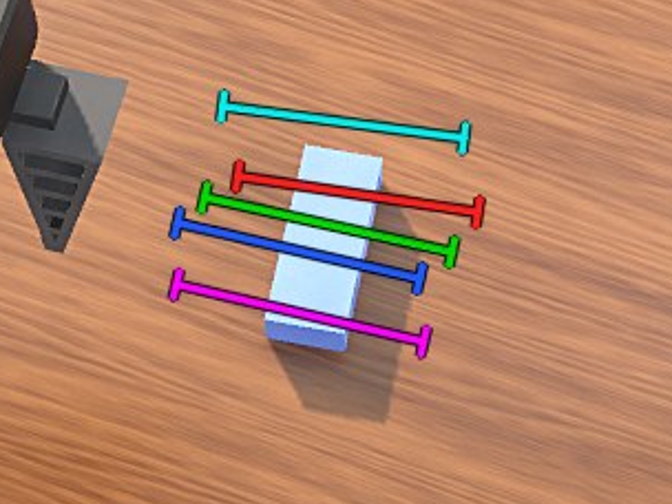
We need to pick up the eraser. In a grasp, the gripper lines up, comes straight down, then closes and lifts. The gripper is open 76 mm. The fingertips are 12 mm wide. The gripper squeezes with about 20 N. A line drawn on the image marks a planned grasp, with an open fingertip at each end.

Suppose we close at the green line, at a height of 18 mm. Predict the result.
The fingers miss it, and close on air.
